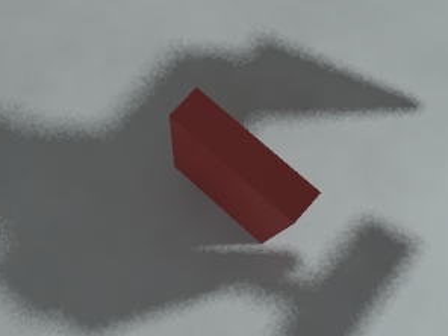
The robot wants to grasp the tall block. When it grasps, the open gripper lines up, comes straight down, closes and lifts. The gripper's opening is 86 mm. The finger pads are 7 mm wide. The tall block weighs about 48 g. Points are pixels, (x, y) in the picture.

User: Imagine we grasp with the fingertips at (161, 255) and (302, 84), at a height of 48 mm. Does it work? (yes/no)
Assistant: yes
